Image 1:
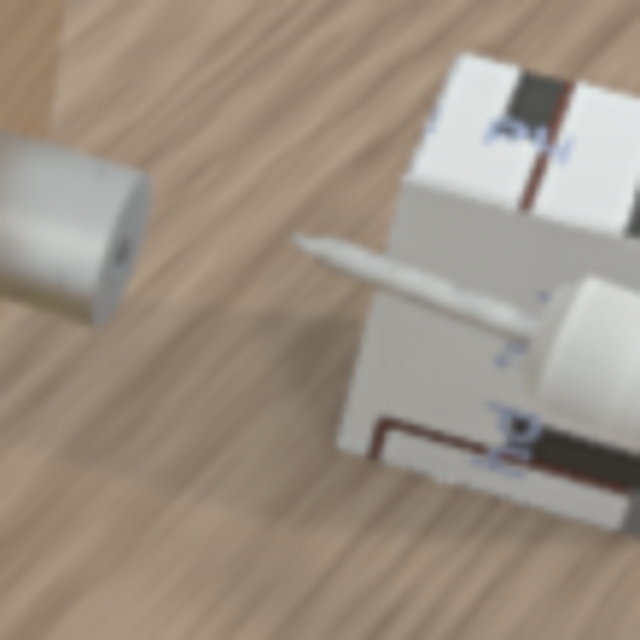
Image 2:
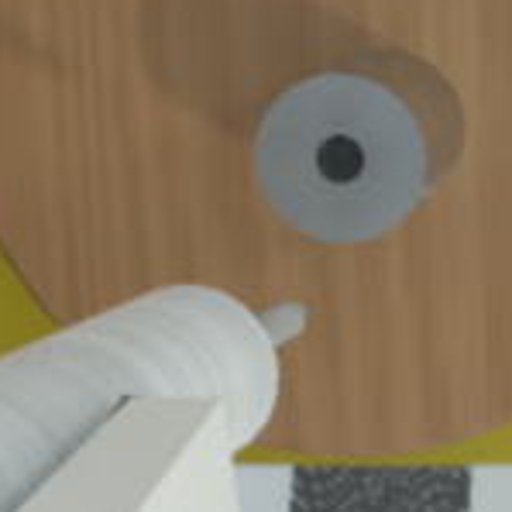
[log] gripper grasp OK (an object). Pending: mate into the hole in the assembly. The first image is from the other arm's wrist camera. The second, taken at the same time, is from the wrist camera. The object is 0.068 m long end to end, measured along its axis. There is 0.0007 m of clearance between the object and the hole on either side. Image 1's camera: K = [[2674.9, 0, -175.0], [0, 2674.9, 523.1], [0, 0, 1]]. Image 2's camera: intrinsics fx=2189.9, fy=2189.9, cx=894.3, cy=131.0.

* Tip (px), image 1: [290, 238]
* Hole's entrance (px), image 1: [122, 252]
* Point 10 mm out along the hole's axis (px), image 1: [239, 289]
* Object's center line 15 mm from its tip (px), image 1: [462, 304]
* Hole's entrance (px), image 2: [340, 159]
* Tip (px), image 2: [302, 310]
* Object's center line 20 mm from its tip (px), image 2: [207, 364]
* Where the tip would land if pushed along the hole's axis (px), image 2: [342, 275]
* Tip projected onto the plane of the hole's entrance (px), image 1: [159, 198]

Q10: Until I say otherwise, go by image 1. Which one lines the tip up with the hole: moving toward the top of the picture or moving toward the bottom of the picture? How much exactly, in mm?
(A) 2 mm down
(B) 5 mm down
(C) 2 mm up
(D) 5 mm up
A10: B

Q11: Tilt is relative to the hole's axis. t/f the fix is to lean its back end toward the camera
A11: false

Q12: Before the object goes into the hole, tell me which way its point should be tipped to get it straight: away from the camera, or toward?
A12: Toward

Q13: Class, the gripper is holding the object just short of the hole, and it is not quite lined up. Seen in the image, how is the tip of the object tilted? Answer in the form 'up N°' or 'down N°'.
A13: up 4°

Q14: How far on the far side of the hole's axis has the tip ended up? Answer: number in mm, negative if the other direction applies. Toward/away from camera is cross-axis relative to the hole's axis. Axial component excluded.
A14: 8

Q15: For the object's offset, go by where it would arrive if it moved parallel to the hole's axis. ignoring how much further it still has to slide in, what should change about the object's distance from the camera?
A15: make it closer

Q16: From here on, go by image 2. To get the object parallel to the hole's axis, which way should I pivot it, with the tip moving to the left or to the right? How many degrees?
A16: 2° left

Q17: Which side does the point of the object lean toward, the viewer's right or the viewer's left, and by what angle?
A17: The viewer's right, 2°
